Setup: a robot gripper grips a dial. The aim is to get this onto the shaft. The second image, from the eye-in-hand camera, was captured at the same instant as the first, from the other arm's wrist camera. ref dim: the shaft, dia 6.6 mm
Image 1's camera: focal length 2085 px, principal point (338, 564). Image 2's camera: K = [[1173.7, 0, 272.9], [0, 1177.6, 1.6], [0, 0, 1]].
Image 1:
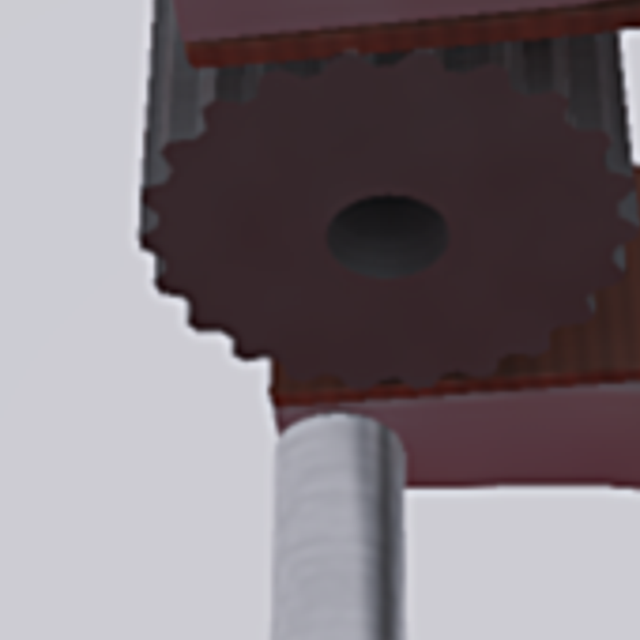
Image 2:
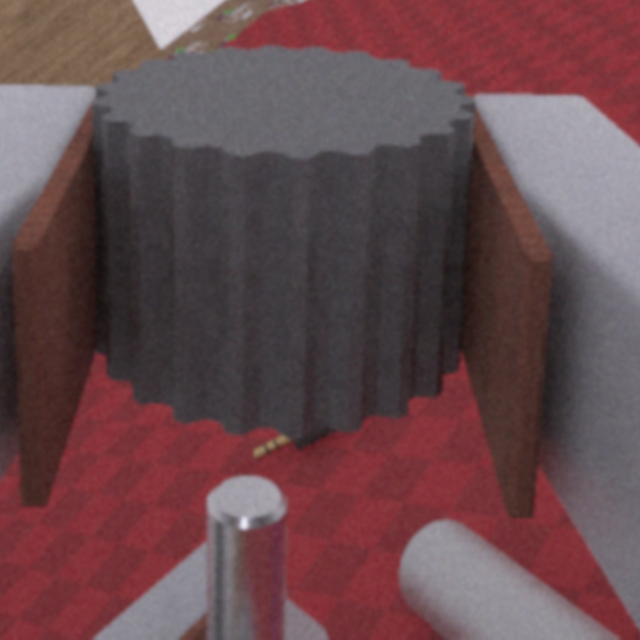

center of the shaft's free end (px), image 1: (338, 444)
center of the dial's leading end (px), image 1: (387, 237)
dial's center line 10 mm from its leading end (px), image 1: (385, 107)
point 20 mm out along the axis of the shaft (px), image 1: (338, 154)
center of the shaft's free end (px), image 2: (247, 496)
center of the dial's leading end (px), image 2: (279, 334)
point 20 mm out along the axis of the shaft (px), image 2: (250, 267)
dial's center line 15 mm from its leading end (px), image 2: (283, 147)
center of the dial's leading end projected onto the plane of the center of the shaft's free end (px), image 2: (276, 516)
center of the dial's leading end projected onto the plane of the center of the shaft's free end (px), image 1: (391, 468)
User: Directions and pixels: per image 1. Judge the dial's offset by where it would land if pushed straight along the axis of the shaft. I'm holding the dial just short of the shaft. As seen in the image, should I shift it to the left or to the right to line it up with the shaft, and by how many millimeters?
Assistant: To the left, 2.7 mm
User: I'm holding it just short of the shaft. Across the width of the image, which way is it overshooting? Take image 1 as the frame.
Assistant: To the right.
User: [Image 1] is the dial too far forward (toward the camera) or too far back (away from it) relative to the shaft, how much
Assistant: too far back, 2.1 mm
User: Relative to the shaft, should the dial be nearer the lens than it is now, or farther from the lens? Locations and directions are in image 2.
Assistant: Farther
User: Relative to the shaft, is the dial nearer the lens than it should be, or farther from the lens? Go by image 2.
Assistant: Nearer
